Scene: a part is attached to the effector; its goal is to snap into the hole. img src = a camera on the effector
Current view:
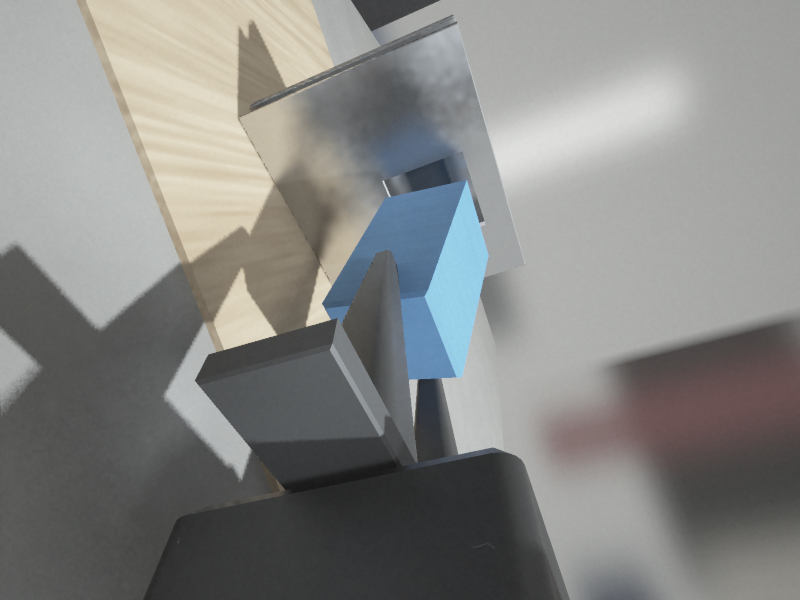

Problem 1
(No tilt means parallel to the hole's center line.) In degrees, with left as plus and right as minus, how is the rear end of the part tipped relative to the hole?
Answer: +15°

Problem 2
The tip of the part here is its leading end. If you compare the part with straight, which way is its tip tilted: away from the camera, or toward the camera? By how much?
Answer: Toward the camera, 3 degrees

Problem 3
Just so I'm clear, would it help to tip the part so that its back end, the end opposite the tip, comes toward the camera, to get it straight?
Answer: Yes

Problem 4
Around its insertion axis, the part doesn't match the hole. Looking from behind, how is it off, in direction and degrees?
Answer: Clockwise by 2°

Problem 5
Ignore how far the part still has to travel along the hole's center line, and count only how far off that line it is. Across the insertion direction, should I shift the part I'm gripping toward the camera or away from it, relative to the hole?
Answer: I should shift it toward the camera.

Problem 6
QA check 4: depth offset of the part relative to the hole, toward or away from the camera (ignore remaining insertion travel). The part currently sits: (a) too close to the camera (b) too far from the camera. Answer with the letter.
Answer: b
